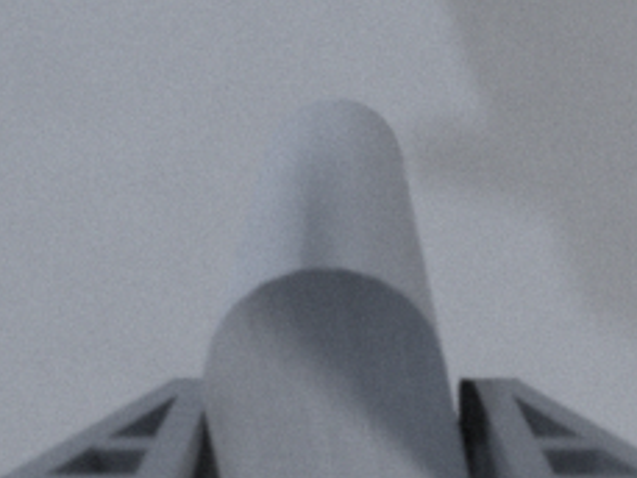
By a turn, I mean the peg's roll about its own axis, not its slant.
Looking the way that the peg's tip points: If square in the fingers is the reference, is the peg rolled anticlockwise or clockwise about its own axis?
anticlockwise
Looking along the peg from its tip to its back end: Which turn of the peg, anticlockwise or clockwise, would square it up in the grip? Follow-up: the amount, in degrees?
anticlockwise, 11 degrees
